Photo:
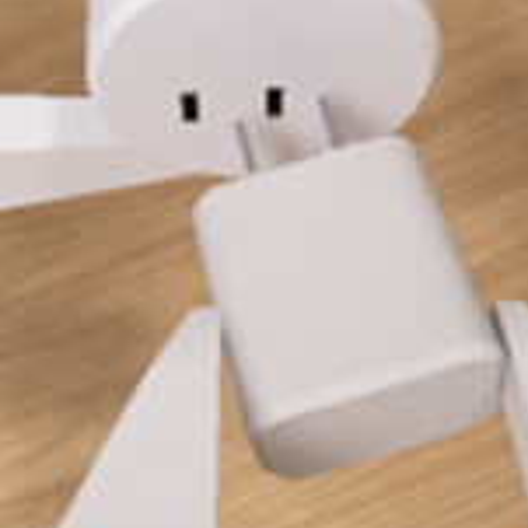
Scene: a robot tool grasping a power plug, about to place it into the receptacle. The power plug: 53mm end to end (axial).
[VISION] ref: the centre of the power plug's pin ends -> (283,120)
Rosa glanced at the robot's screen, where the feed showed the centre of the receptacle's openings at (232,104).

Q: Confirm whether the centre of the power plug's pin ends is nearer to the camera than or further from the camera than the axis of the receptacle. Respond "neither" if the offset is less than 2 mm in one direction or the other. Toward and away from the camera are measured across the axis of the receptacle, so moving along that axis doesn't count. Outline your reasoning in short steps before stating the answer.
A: Tip at (283,120), receptacle at (232,104)
Gap along the axis ≈ 3.9 mm
Pushed straight in, it lands at (280,99)
Its miss has a component of 0.9 px nearer to the camera
Scale that way ≈ 4.04 px/mm
Offset = 0.9 / 4.04 = 0.2 mm
Answer: neither

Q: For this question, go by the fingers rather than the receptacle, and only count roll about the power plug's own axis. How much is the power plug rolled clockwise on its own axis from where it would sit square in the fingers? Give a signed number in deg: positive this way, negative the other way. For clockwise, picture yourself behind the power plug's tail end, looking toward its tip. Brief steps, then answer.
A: Across its tip, its midline runs from (236,134) to (329,106)
Square in the fingers, that would run from (235,128) to (329,113)
So it's rolled about 11° anticlockwise
Answer: -11

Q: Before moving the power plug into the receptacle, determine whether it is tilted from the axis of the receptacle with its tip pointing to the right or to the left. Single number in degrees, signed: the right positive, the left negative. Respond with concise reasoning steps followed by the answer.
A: Tip at (283,120)
50 mm back along its center line: (377,402)
If it were straight, that would be at (313,437)
The difference has a component of 63.8 px to the right
At about 8.09 px/mm, that's 63.8 / 8.09 = 7.9 mm
Its tail end leans asin(7.9 / 50) = 9° that way, so its tip points to the left
Answer: -9

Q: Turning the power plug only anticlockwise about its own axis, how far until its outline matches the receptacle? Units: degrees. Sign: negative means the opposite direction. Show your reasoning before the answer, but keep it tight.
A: Across its tip, its midline runs from (236,134) to (329,106)
Matched to the receptacle, that would run from (235,129) to (329,112)
So it's rolled about 10° anticlockwise
Answer: -10

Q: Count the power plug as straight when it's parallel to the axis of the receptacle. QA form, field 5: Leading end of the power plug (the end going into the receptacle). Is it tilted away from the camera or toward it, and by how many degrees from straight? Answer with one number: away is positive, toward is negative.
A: 8°

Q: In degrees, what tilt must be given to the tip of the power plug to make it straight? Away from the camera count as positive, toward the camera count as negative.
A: -8°

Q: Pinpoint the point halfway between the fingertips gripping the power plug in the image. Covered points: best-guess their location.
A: (357,327)

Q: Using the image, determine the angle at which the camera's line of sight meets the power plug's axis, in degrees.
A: 47

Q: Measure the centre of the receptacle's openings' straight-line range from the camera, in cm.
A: 19.1 cm

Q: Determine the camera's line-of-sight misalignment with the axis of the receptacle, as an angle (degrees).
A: 53

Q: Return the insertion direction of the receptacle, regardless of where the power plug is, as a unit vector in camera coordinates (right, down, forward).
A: [-0.06, -0.73, 0.68]
